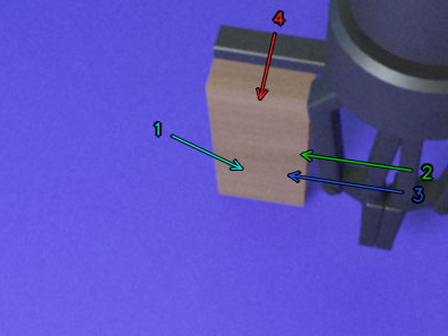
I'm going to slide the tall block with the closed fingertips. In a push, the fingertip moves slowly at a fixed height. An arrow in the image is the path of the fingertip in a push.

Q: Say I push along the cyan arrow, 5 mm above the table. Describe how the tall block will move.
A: It slides along with almost no turn.
